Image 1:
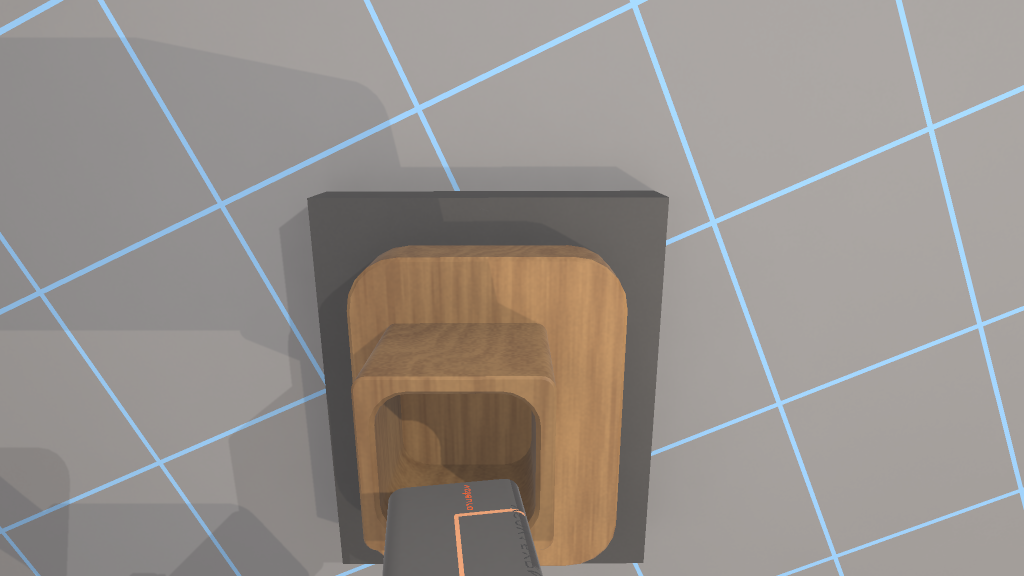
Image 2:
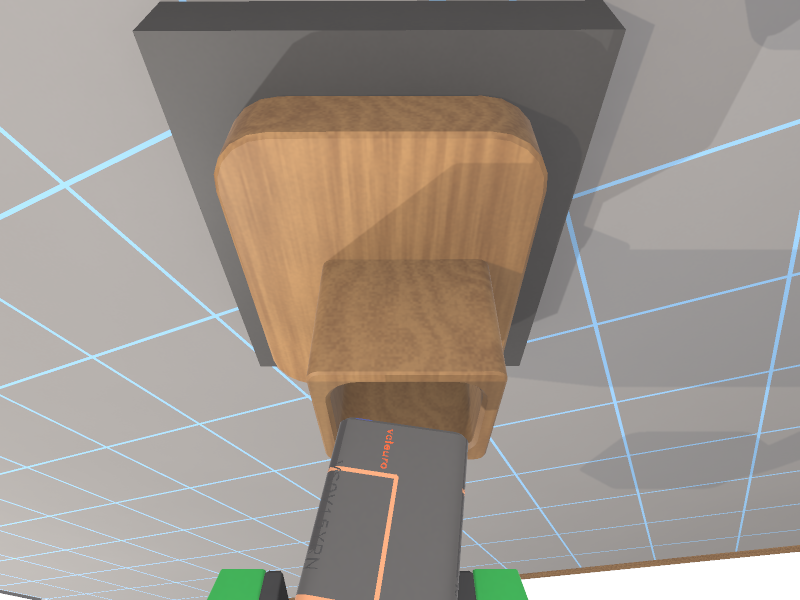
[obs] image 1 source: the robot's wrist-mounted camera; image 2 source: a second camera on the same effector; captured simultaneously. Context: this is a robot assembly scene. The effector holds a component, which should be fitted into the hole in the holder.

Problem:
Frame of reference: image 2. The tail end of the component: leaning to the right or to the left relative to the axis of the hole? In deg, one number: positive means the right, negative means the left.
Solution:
-8.9
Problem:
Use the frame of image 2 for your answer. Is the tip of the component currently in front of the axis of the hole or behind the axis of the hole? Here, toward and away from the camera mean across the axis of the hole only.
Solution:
in front
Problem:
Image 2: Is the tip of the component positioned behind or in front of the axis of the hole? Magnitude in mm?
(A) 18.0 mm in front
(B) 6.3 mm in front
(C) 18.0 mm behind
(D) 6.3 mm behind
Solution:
B
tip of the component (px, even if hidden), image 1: (455, 536)
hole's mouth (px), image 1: (456, 468)
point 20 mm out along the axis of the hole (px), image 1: (441, 558)
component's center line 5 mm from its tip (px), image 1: (457, 560)
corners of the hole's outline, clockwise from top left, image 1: (370, 396), (536, 395), (535, 536), (381, 536)
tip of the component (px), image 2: (403, 450)
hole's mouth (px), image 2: (406, 422)
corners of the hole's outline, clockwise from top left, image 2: (326, 384), (487, 384), (470, 453), (340, 453)
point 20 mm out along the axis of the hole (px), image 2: (407, 543)
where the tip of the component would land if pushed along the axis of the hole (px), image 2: (403, 405)
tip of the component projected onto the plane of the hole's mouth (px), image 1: (460, 502)
